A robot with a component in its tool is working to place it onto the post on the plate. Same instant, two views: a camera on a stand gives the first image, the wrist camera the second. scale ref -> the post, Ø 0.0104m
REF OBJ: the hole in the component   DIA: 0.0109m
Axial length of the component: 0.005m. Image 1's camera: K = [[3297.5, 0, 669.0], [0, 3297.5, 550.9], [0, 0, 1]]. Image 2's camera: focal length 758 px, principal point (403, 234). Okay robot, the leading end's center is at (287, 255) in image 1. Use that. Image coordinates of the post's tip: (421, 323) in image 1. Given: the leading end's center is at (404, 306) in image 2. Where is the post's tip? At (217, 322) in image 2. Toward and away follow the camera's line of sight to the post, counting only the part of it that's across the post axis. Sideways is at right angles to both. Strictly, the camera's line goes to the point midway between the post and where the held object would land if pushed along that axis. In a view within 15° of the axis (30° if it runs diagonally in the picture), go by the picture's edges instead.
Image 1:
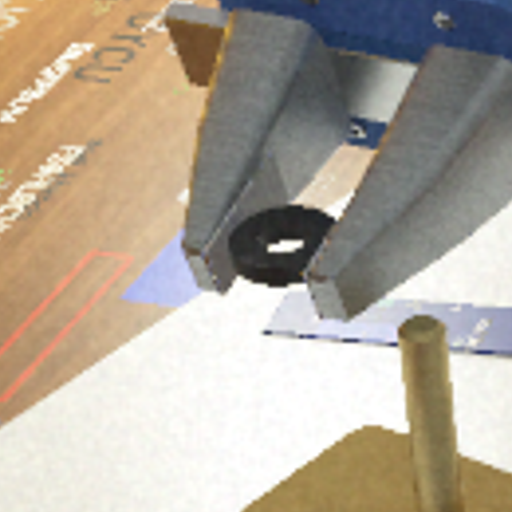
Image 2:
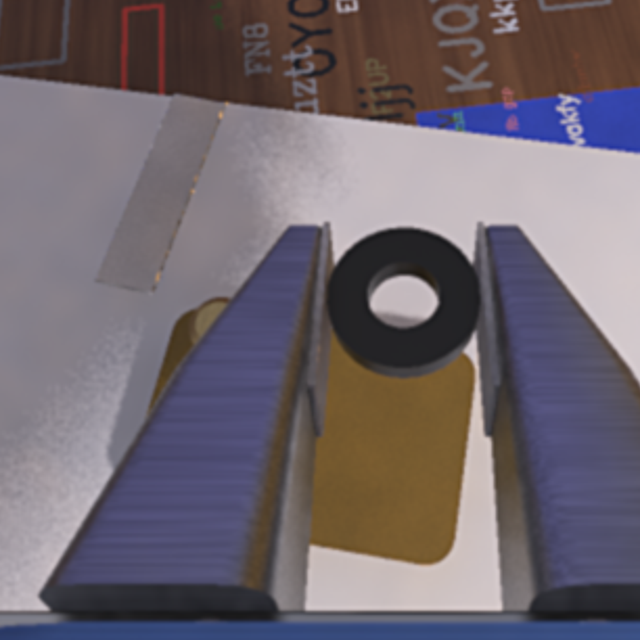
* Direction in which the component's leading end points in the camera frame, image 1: [0.06, 0.77, 0.63]
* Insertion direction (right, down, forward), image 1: [0.05, 0.82, 0.57]
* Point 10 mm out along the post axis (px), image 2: (202, 303)
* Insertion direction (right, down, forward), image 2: [0.00, 0.42, 0.91]
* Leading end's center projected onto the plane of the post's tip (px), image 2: (404, 325)
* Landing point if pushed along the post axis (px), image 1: (292, 294)
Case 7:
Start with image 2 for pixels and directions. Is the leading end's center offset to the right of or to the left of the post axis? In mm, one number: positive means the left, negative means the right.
-29.4
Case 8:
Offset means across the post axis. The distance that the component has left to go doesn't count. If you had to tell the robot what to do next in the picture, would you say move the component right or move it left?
I'd say move it left.
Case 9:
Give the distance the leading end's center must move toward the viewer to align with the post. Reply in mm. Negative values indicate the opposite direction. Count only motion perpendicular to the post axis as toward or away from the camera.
-12.2
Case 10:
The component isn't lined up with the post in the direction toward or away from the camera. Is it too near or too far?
Too near
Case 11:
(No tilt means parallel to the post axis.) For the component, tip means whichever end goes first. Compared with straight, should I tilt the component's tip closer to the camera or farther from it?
Farther from the camera.
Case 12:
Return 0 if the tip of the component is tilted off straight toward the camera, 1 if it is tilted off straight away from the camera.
0
